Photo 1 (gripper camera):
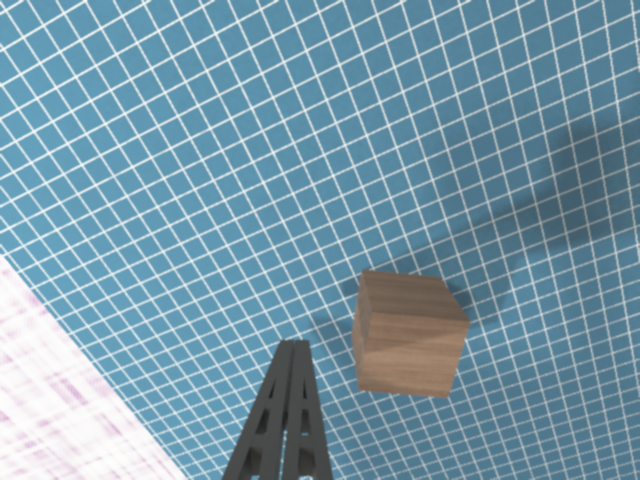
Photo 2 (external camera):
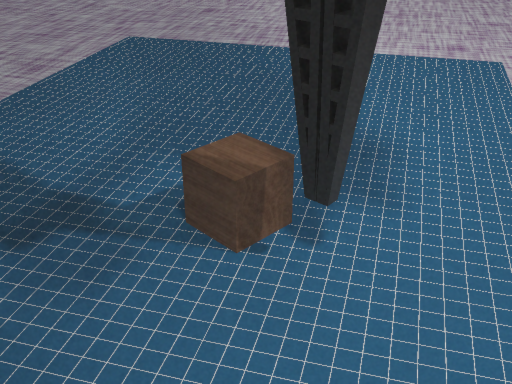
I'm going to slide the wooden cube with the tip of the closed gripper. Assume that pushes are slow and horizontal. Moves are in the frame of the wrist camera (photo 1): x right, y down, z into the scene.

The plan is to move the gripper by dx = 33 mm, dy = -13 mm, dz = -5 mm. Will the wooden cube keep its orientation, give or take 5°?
No.
